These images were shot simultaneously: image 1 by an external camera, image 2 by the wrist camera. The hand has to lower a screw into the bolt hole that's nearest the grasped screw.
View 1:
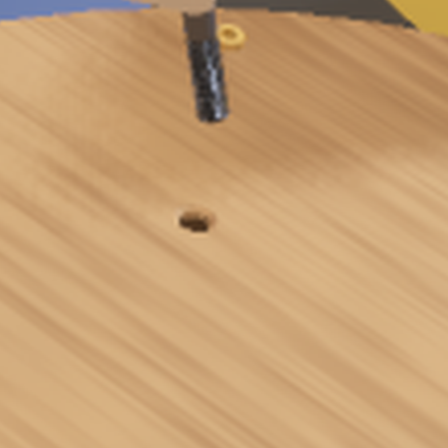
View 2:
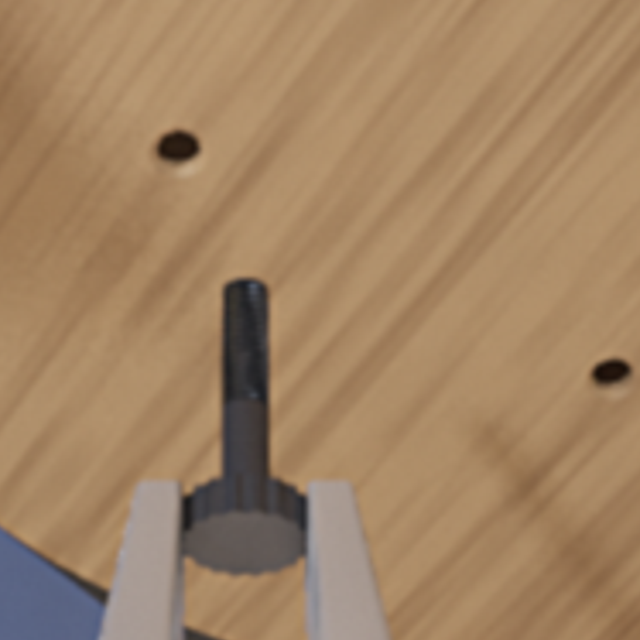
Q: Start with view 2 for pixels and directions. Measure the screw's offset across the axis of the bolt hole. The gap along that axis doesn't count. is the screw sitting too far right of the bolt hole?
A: yes
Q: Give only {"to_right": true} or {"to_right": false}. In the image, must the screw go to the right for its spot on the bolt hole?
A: {"to_right": false}
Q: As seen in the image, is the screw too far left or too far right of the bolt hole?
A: Too far right
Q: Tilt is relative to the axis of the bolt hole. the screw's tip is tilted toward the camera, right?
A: yes
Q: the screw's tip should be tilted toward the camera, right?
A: no
